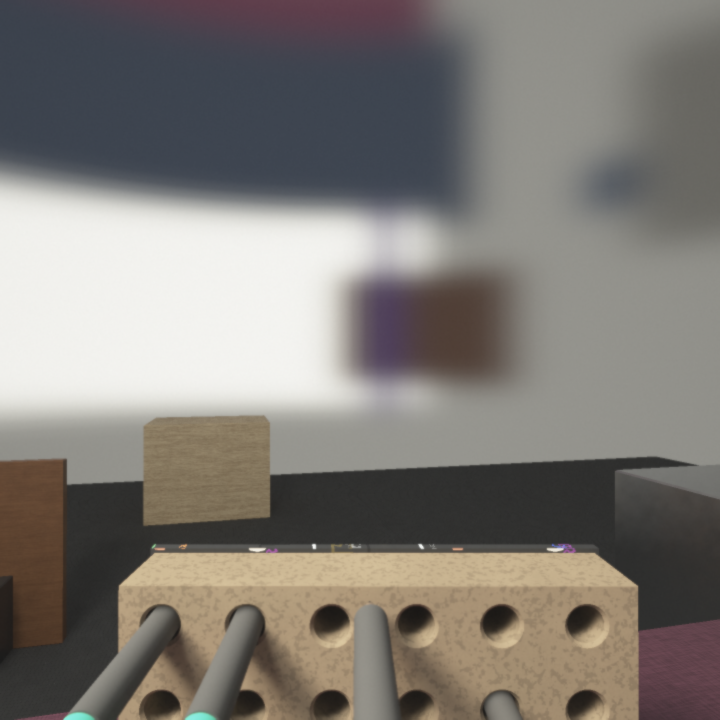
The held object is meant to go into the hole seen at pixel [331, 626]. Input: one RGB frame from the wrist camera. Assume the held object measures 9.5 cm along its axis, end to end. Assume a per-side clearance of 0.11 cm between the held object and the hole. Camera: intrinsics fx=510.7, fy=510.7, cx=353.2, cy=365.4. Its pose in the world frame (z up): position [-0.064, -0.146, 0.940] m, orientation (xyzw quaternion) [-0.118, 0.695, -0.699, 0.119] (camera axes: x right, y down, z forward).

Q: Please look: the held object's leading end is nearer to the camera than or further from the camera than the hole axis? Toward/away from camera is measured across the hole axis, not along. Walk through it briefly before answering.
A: Leading end at (369, 602), hole at (331, 626)
Gap along the axis ≈ 1.5 mm
Pushed straight in, it lands at (369, 600)
Its miss has a component of 25.7 px nearer to the camera
Scale that way ≈ 2.76 px/mm
Offset = 25.7 / 2.76 = 9.3 mm
Final answer: Nearer
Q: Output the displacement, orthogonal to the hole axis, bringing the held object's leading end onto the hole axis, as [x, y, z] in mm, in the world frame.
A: [13.0, 4.6, -9.1]
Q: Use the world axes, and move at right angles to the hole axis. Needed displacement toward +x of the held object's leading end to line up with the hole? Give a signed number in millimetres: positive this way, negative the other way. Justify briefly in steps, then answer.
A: Move to the right ≈ -13.7 mm, along [-0.94, -0.33, -0.01]
Move further from the camera ≈ 9.3 mm, along [0.01, 0.00, -1.00]
x: -13.7 × -0.94 + 9.3 × 0.01 = 13.0 mm
Final answer: 13.0
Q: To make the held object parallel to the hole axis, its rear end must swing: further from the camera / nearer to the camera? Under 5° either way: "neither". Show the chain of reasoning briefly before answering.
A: If it were straight, the held object would be seen about 25° from end-on
It's seen about 24° from end-on
Its rear end leans 25 - 24 = 1° nearer to the camera, so its leading end points further from the camera
Final answer: neither
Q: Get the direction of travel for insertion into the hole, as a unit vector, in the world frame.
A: [0.33, -0.94, 0.00]
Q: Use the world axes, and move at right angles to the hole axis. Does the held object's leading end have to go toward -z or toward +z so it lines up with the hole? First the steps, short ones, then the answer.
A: Move to the right ≈ -13.7 mm, along [-0.94, -0.33, -0.01]
Move further from the camera ≈ 9.3 mm, along [0.01, 0.00, -1.00]
z: -13.7 × -0.01 + 9.3 × -1.0 = -9.2 mm
Final answer: -z
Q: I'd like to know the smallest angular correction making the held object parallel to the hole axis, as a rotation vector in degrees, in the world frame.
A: [-1, 0, 0]
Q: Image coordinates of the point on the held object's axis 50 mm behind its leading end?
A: (375, 686)
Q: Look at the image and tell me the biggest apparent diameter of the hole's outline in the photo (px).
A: 37 px
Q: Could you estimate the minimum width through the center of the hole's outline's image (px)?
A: 37 px
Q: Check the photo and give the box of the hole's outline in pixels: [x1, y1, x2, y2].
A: [313, 607, 350, 644]
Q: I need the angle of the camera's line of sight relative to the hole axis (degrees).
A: 27°
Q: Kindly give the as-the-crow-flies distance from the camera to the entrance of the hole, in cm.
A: 20.8 cm
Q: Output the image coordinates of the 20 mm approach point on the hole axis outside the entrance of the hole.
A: (328, 657)
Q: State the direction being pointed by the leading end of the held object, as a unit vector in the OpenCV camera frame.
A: [0.00, 0.02, 1.00]
